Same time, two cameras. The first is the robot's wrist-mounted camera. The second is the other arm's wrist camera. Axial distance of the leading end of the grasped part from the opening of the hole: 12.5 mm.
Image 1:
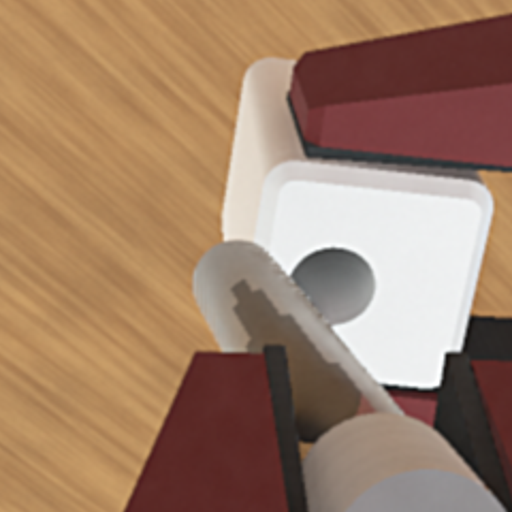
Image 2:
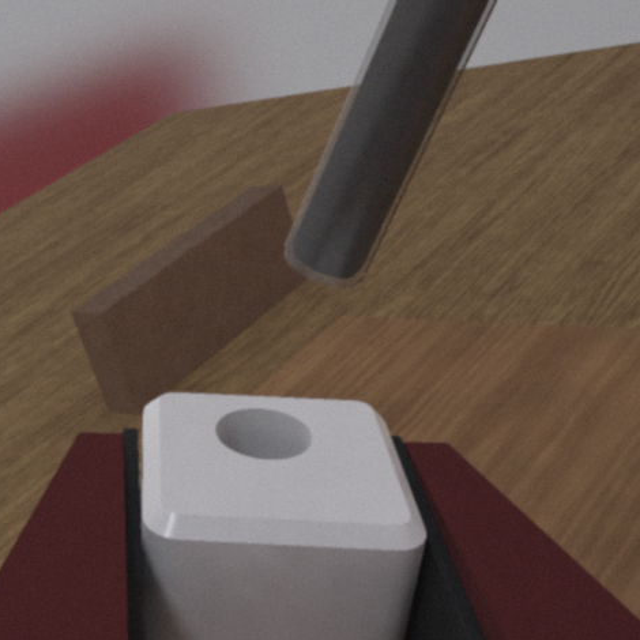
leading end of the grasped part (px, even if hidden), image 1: (235, 281)
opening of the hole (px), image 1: (331, 287)
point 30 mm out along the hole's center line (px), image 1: (369, 441)
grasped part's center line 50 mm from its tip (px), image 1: (340, 438)
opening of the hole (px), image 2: (263, 433)
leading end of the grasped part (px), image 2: (321, 268)
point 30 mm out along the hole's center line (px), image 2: (300, 125)
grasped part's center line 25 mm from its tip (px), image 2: (431, 24)
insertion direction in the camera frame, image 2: [-0.03, 0.88, 0.48]
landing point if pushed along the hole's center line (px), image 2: (305, 377)
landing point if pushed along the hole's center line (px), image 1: (228, 226)
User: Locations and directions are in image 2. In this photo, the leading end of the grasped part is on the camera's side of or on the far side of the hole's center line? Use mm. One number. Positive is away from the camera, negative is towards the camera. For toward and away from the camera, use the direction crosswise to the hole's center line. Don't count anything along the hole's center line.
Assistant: +12.5
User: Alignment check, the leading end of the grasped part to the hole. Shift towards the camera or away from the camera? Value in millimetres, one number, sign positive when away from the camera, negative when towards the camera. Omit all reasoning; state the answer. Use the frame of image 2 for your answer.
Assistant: -12.5
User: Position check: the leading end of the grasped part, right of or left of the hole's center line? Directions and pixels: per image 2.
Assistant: right
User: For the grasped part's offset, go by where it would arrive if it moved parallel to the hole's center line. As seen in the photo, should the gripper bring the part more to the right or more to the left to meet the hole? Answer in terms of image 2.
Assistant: It should bring it more to the left.
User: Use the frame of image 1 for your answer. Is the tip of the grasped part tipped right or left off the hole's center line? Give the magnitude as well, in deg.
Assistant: left, 7°
